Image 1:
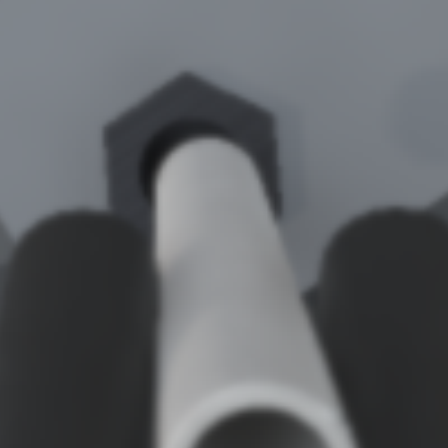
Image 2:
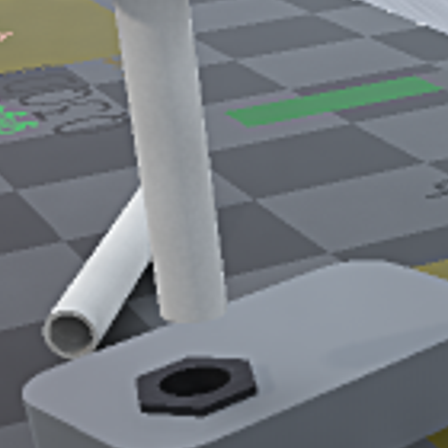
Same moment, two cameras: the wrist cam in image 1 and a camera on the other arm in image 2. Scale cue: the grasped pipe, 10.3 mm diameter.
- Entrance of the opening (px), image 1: (192, 172)
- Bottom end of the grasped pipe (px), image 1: (208, 190)
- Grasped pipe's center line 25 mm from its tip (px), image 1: (217, 241)
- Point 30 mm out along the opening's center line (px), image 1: (184, 228)
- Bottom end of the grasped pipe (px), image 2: (194, 311)
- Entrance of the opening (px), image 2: (195, 381)
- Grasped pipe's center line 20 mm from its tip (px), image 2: (176, 184)
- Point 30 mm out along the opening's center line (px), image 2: (159, 197)
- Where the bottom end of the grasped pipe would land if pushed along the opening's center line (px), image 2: (207, 379)
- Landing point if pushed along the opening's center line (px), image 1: (210, 171)

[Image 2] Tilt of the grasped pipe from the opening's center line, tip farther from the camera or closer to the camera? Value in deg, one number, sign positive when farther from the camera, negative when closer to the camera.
0

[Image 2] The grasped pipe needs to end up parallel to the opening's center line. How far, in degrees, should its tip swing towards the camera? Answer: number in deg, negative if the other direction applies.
0

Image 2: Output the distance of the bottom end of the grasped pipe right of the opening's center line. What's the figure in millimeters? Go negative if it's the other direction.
1.9

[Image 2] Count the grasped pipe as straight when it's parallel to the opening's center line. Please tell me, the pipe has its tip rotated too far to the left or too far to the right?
Too far to the left.

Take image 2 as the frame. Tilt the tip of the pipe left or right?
Right
